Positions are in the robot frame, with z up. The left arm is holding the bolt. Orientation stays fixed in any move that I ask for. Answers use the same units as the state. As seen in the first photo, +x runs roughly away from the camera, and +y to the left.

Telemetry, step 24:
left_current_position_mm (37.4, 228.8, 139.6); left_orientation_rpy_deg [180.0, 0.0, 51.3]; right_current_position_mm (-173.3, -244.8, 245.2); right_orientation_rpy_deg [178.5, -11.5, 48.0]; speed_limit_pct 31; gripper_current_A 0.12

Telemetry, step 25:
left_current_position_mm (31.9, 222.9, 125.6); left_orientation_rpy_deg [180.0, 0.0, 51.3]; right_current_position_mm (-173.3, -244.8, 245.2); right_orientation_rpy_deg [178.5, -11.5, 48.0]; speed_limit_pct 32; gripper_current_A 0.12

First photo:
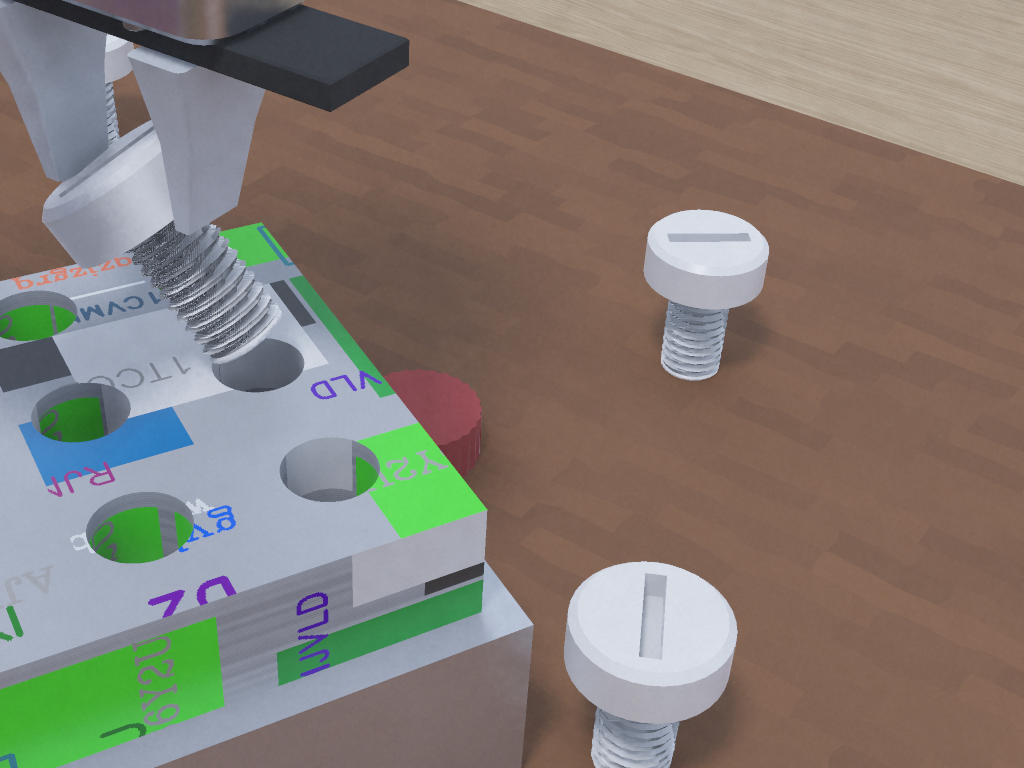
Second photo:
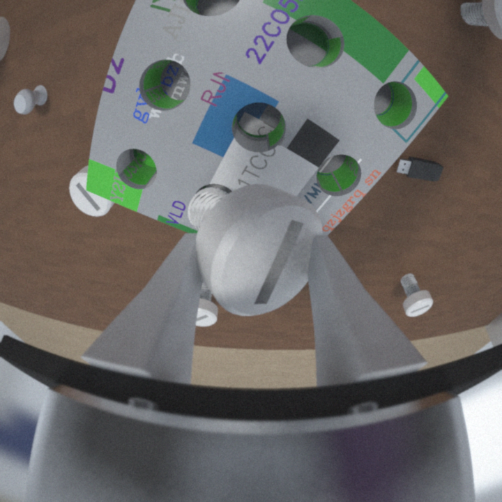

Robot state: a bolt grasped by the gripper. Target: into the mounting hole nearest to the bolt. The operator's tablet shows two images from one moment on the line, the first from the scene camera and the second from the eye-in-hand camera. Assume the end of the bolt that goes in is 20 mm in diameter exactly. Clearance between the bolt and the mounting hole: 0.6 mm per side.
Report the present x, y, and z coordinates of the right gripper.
(-173.3, -244.8, 245.2)
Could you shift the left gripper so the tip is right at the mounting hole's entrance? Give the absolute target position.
(35.8, 221.1, 115.1)
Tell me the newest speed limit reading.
32%
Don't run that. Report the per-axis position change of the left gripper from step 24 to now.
(-5.5, -5.9, -14.0)
